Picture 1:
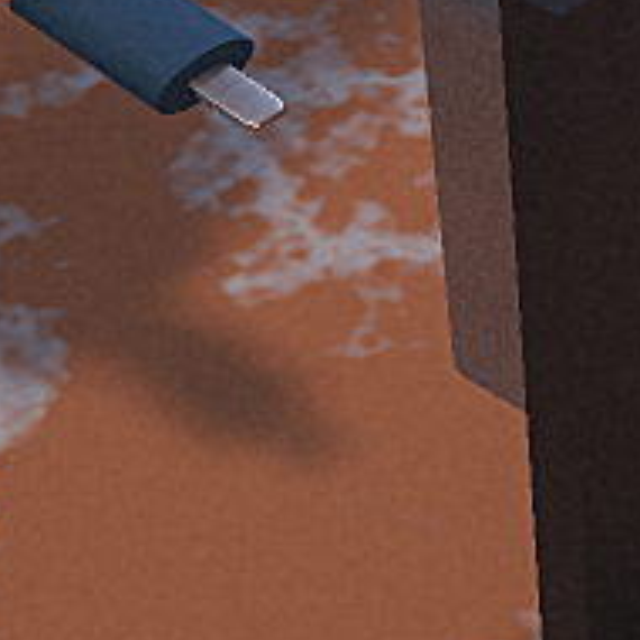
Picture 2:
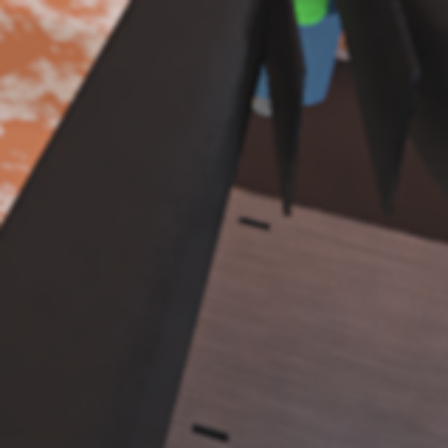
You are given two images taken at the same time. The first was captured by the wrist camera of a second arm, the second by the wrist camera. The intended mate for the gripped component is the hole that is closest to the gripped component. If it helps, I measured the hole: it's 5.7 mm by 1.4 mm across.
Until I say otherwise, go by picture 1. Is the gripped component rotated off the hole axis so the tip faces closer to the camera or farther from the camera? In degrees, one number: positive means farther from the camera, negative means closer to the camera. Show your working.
Tip at (270, 119)
20 mm back along its center line: (132, 26)
If it were straight, that would be at (133, 44)
The difference has a component of 10.7 px closer to the camera
At about 6.87 px/mm, that's 10.7 / 6.87 = 1.6 mm
Its rear end leans asin(1.6 / 20) = 5° that way, so its tip points farther from the camera
So: 5

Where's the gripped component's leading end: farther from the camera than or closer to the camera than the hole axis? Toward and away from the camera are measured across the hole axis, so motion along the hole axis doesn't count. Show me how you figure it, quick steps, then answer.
Picture 1: tip at (270, 119), hole at (533, 273)
Picture 2: tip at (271, 113), hole at (254, 223)
Let g be the gap along the axis, d the offset away from picture 1's camera, and s the offset downward in picture 1
s ≈ -0.6 mm
In picture 1 it looks 29.9 mm out along the axis: 0.86 g - 0.52 d = 29.9
In picture 2 it looks 15.0 mm out along the axis: 0.47 g + 0.66 d + 0.58 s = 15.0
Solving: g = 34.1 mm, d = -1.1 mm
So: closer

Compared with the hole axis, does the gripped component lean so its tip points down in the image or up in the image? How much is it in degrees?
down, 4 deg

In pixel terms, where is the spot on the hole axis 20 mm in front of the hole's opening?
(377, 186)

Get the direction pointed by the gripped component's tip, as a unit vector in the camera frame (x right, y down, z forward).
[0.77, 0.53, -0.36]

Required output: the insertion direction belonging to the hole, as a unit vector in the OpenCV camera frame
[0.78, 0.45, -0.44]

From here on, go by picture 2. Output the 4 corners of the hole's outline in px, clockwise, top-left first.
(238, 215), (271, 223), (269, 231), (237, 222)

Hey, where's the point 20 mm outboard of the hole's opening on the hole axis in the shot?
(265, 159)

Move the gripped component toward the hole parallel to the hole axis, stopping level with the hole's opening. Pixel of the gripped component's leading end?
(251, 229)

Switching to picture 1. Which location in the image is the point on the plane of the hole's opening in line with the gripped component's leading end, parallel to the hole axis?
(531, 264)
